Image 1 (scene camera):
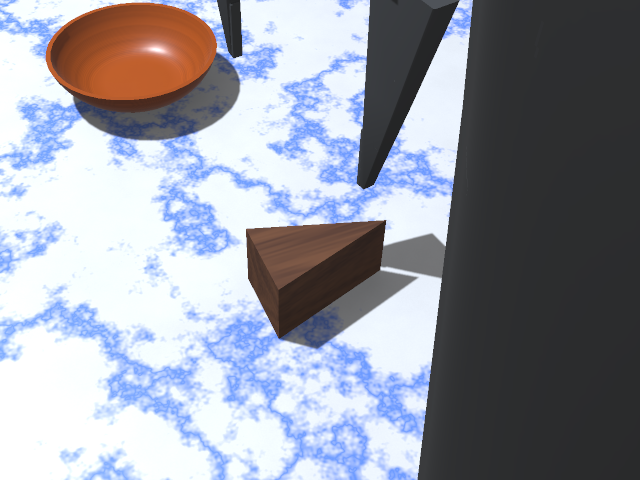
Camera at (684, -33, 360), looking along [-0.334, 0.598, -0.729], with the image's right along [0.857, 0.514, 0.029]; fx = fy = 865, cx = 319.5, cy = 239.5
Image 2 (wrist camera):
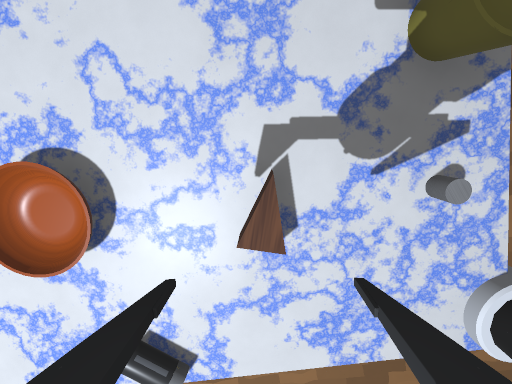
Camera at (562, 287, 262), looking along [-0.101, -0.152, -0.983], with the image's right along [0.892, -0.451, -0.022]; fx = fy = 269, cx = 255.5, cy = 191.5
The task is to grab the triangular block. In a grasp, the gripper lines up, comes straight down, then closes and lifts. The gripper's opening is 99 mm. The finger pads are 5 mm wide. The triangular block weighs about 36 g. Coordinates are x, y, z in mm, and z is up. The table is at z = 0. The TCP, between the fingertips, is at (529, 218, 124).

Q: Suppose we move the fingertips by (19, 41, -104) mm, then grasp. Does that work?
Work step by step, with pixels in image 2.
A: Open fingertips: (207, 177) and (316, 176)
Their height above the table: 20 mm
Way in: clear.
The fingers overlap it by 20 mm from their tips.
Width at the pads: 4 mm
Once gripped, the pads press on it about 20° from head-on.
Weight: about 36 g
Center of mass: (264, 219), 41 mm horizontally from the middle of where it's gripped
The pads can hold that.
Answer: Yes

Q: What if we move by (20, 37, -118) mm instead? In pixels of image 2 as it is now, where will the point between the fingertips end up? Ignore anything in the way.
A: (264, 178)

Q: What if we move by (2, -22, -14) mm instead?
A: (282, 297)

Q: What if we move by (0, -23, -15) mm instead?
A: (280, 300)
